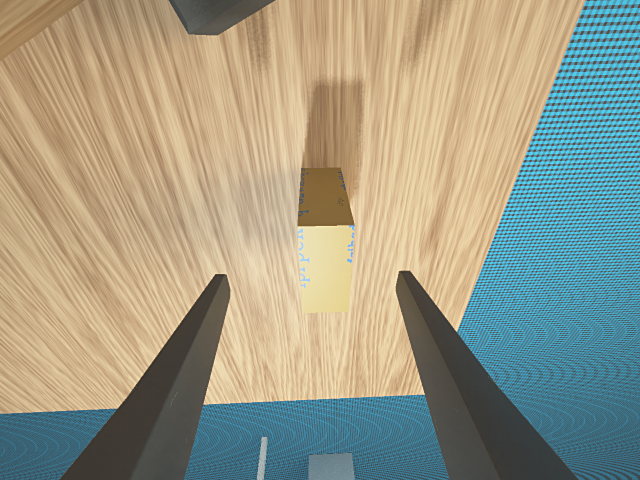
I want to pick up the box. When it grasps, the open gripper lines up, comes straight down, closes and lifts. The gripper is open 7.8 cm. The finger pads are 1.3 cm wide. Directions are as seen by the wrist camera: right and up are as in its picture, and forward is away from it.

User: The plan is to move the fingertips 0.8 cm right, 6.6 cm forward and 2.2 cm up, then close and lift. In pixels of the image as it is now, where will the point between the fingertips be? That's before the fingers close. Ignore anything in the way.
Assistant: [326, 235]

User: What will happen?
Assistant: It's held firmly, and lifts cleanly.
